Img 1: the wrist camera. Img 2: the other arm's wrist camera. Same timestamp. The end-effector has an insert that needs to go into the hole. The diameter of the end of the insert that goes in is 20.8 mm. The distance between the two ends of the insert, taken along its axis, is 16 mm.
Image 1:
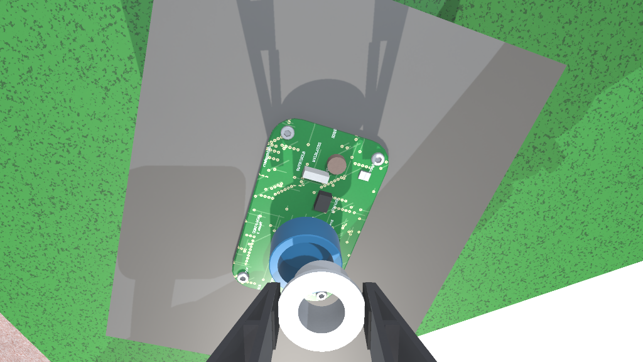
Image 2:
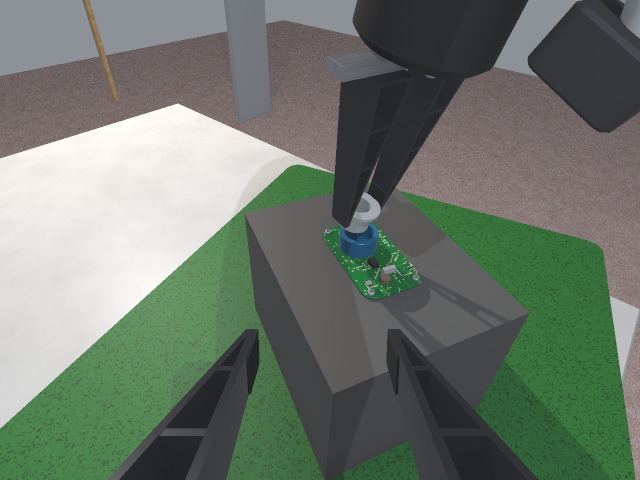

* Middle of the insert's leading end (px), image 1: x=321, y=287
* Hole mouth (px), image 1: x=305, y=266
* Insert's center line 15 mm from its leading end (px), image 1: x=321, y=310
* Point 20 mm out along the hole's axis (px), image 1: x=306, y=303
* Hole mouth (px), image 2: x=359, y=231
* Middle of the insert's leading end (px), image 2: x=353, y=222
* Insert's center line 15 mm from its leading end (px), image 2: x=359, y=206
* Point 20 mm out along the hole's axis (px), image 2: x=361, y=208
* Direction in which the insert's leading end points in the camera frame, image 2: [-0.21, 0.68, 0.70]
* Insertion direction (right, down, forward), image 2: [-0.03, 0.78, 0.63]
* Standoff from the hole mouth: 10 mm
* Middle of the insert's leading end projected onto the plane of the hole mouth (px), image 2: x=352, y=233
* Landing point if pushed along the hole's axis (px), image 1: x=320, y=269

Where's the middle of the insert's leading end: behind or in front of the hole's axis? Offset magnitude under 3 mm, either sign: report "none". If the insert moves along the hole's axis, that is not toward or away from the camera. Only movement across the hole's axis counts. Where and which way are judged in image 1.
none

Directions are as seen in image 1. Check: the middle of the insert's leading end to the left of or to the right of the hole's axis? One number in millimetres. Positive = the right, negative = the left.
5

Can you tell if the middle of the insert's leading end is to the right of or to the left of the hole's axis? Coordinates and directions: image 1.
Right

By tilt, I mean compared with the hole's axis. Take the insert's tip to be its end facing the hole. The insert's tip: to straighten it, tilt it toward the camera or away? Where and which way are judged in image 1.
Toward, by 12°.

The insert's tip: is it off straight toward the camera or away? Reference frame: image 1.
Away, by 12°.

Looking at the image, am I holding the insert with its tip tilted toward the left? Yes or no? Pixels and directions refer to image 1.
No

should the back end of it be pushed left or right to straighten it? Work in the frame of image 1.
right

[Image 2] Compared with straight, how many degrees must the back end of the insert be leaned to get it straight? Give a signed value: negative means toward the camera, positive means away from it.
+6°

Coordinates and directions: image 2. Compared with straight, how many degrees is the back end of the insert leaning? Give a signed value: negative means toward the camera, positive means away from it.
-6°
